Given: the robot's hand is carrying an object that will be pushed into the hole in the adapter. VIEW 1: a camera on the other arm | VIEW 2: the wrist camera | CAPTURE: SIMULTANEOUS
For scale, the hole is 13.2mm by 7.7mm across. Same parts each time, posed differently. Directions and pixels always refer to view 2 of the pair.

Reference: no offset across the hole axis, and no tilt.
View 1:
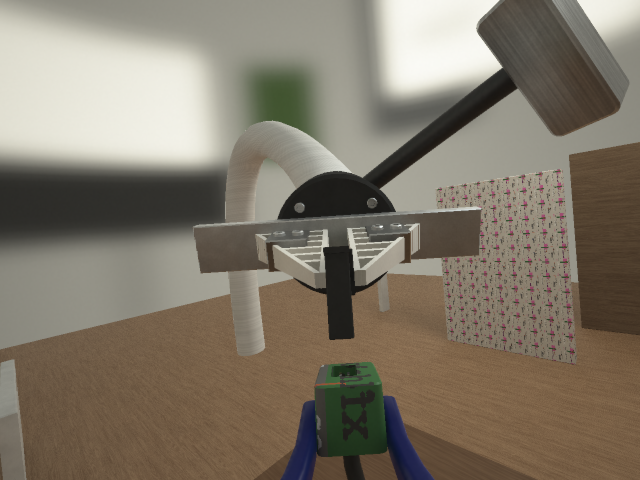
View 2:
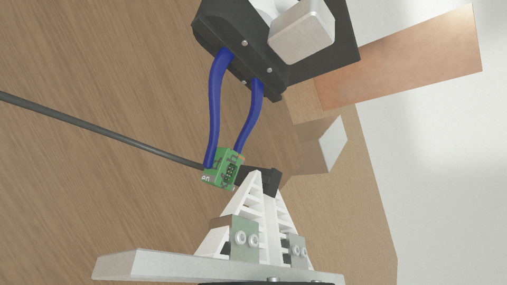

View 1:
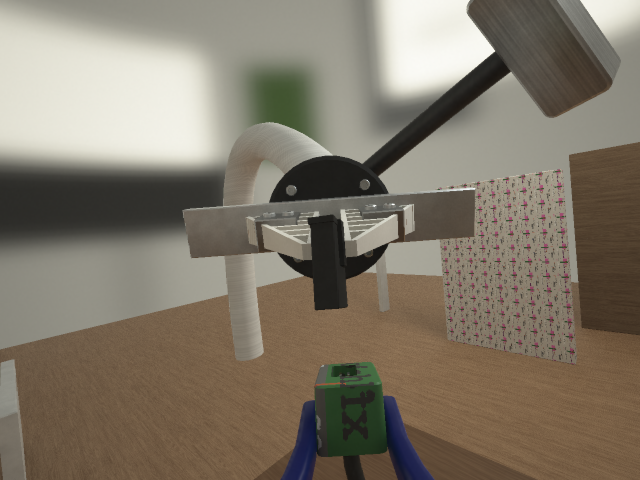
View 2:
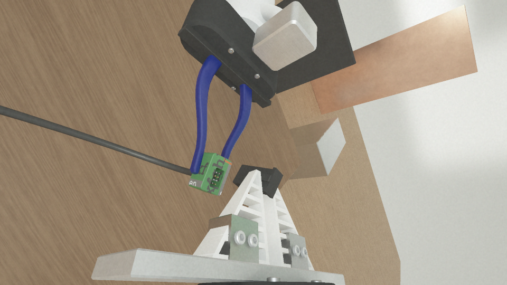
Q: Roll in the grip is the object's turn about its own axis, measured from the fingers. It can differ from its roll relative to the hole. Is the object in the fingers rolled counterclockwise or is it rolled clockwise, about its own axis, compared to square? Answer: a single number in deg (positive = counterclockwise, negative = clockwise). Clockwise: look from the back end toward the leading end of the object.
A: -12

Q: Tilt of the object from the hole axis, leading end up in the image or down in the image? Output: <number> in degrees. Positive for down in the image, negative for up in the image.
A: -2

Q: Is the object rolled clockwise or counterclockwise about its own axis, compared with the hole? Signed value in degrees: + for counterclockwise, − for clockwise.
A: -12

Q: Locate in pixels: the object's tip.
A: x=240, y=175

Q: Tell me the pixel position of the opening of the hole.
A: x=217, y=178

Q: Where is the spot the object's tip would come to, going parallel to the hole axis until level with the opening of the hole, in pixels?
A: x=222, y=172

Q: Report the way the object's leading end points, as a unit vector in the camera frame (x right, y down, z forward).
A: [-0.70, -0.03, 0.71]

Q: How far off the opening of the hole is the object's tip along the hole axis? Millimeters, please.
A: 19 mm

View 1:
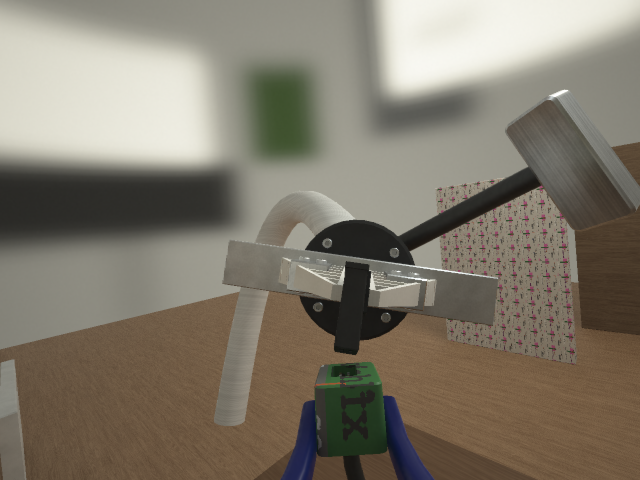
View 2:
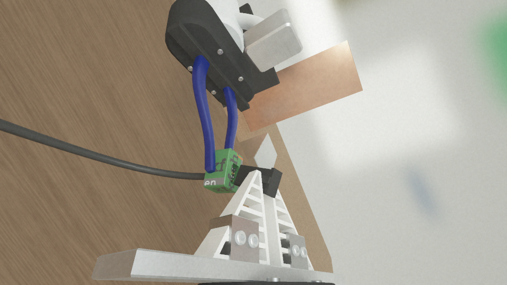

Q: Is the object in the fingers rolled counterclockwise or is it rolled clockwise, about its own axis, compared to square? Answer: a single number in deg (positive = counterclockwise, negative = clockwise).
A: 0

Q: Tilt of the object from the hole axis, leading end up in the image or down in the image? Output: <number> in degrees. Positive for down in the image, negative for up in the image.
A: -11

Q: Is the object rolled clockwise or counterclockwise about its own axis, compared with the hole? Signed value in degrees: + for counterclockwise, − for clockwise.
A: 0

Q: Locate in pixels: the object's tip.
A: x=240, y=176

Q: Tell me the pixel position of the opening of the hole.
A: x=234, y=174

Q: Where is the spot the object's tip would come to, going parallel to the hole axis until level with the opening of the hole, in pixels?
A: x=233, y=176

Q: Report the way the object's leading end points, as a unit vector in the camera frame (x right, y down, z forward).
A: [-0.70, -0.03, 0.71]

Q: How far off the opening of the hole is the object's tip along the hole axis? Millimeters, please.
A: 5 mm

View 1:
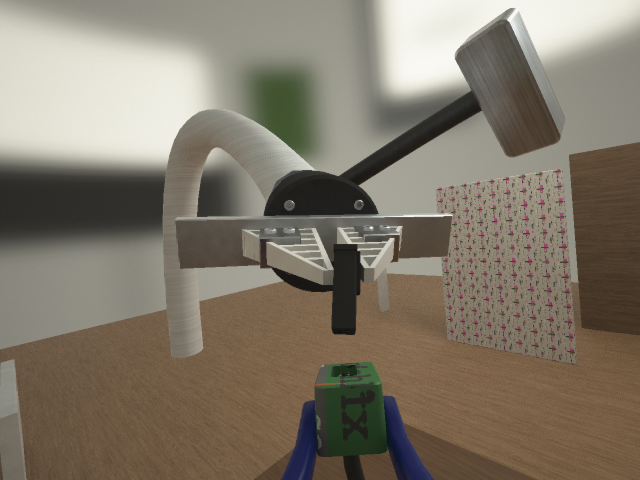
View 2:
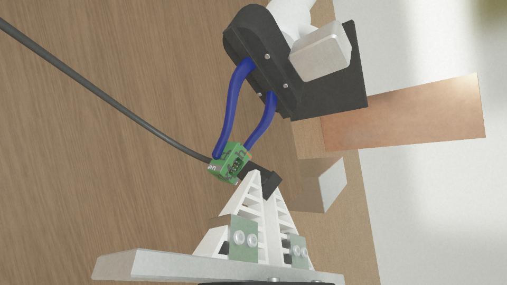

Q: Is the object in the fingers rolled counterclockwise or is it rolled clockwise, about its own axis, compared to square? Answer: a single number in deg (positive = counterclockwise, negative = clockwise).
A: -12

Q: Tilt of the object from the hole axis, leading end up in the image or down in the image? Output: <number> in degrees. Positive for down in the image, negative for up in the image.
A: -11

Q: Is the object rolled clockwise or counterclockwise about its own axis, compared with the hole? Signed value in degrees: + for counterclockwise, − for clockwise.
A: -1

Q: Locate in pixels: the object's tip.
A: x=246, y=171

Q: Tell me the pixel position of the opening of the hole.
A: x=236, y=167

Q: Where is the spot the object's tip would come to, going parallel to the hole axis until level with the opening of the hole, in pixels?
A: x=234, y=168

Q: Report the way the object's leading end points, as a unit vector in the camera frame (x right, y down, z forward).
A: [-0.50, -0.18, 0.85]

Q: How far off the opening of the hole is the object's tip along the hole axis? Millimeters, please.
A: 11 mm

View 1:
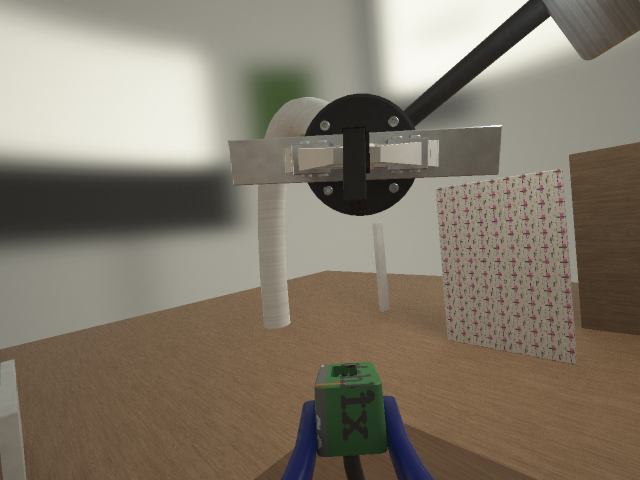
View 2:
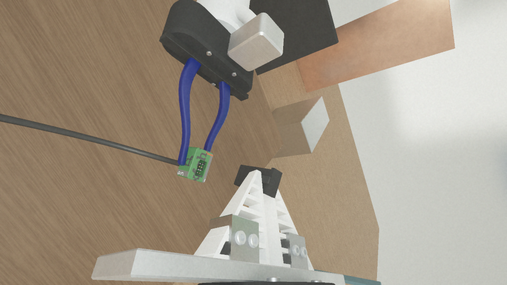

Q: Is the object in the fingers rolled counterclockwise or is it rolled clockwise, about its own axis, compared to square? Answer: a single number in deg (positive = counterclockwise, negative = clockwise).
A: 0

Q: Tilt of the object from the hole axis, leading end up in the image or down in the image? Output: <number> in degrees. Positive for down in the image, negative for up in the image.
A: 0

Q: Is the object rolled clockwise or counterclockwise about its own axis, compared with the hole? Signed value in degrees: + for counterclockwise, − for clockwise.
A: -5

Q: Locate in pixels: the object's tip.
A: x=240, y=176

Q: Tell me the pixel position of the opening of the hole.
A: x=201, y=168

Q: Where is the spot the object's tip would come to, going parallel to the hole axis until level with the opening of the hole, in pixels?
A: x=193, y=166

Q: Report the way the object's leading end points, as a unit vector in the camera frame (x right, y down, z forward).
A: [-0.70, -0.03, 0.71]

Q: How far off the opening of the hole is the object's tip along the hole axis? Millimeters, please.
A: 52 mm
